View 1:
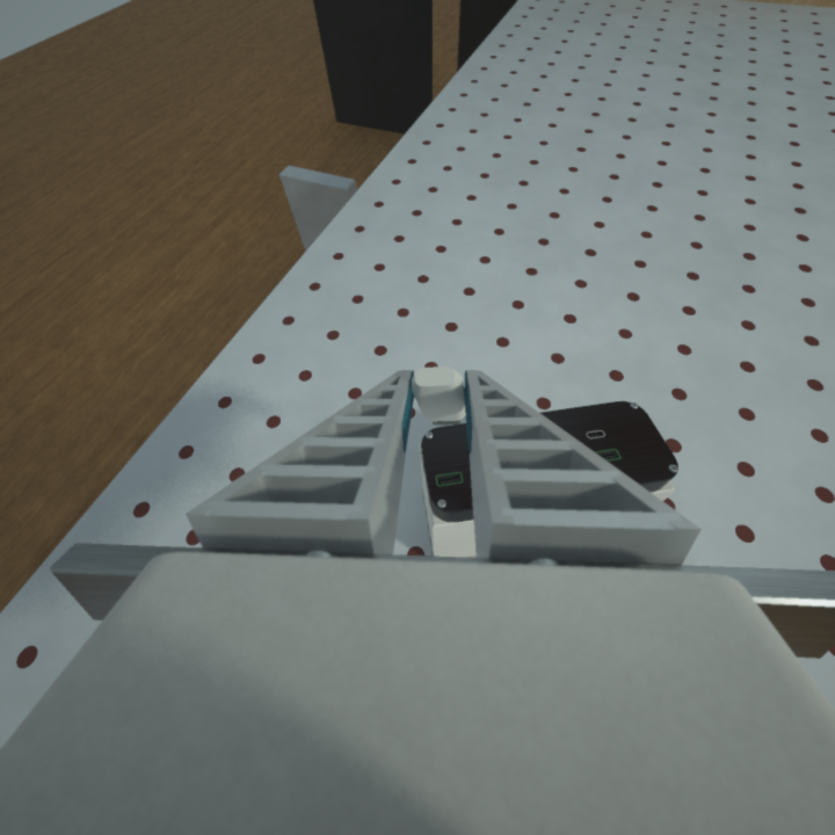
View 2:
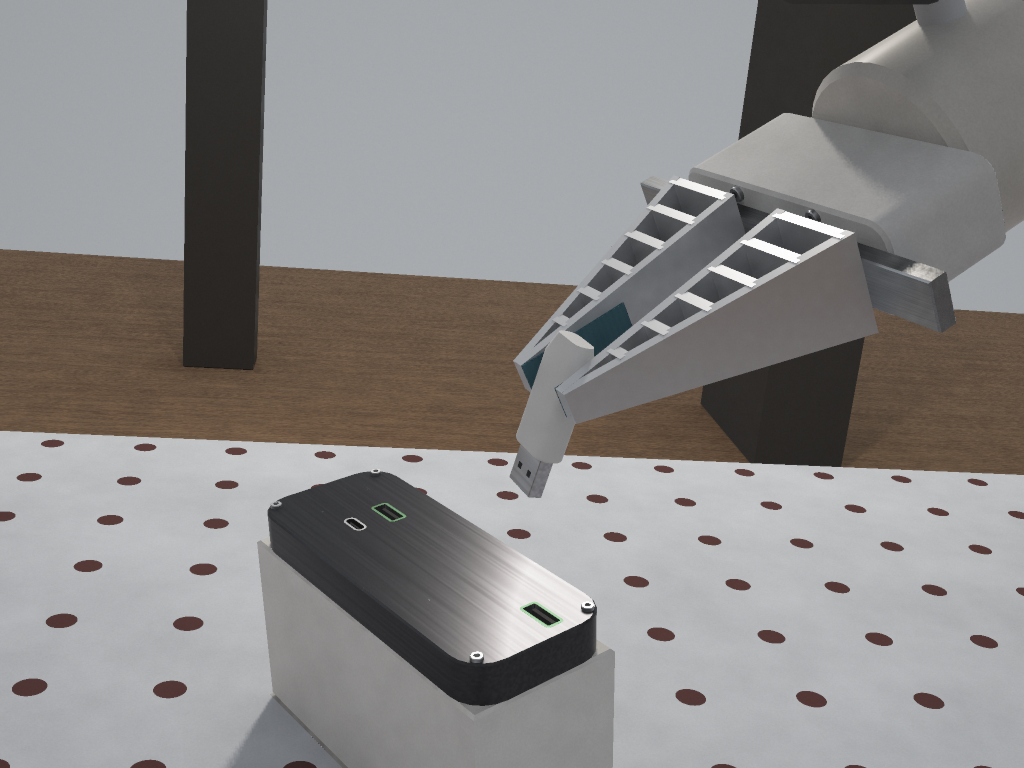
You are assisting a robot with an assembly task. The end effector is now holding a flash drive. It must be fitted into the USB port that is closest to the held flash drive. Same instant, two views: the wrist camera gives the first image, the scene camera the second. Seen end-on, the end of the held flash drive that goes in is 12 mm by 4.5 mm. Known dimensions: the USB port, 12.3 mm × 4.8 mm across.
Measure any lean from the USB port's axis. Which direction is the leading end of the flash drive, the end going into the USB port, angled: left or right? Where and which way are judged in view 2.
left

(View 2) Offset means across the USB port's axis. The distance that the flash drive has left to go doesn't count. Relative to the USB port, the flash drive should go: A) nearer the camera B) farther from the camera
B

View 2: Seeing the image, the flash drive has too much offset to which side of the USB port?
The left

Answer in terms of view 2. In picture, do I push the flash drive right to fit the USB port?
Yes

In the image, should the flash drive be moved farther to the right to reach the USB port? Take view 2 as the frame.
Yes

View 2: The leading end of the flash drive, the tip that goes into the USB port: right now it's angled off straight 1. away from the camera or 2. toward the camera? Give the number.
2

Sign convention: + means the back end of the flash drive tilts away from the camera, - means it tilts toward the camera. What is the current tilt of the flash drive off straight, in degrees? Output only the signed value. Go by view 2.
+4

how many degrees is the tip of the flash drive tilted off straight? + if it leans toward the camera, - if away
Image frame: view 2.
+4°

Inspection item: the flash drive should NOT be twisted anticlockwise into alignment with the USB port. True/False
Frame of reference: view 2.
False

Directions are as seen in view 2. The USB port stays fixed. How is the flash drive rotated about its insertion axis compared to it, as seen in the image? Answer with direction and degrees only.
clockwise 11 degrees

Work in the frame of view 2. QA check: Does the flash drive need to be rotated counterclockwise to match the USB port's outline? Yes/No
Yes
